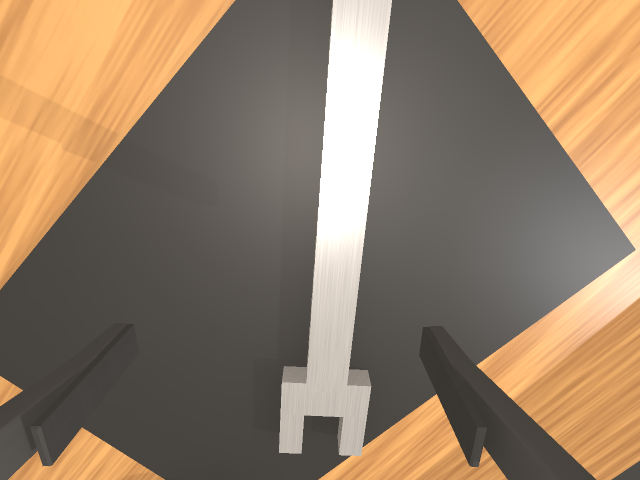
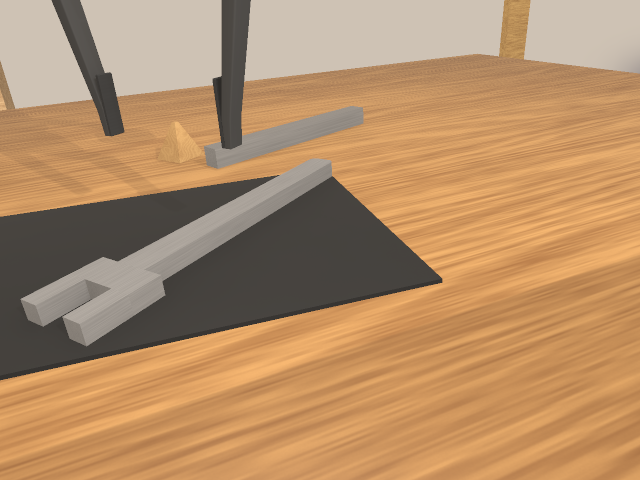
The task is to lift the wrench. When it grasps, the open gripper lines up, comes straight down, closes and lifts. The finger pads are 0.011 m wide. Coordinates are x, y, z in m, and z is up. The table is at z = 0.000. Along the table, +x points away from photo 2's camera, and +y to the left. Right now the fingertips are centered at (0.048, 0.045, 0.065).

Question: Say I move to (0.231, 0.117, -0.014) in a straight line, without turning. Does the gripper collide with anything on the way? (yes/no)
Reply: yes
